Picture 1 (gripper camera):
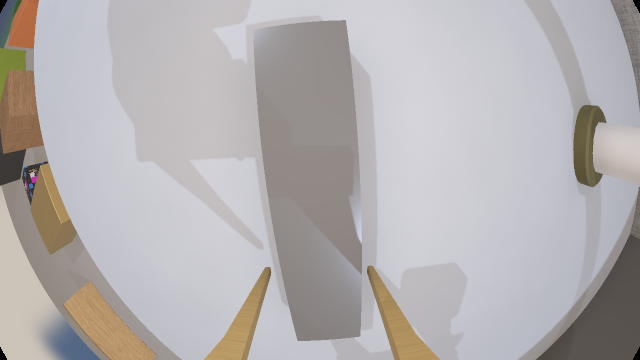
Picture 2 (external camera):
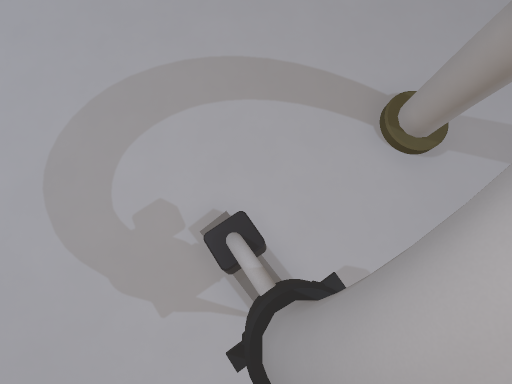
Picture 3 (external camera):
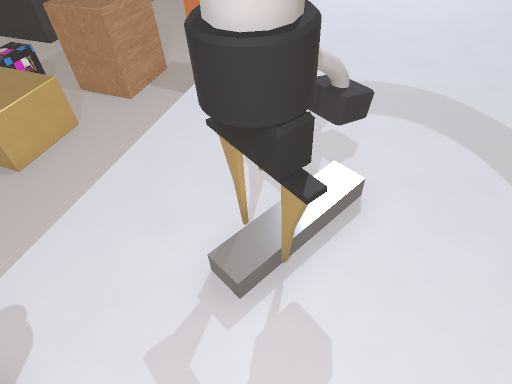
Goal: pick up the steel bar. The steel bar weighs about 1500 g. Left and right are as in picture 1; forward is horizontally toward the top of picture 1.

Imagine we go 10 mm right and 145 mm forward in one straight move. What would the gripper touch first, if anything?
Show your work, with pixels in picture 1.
Path of the gripper's tip: [319, 270] to [339, 3]
Height above the table: 14 mm to 14 mm
After 58 mm, a finger hits the steel bar at [264, 170].
Answer: The steel bar
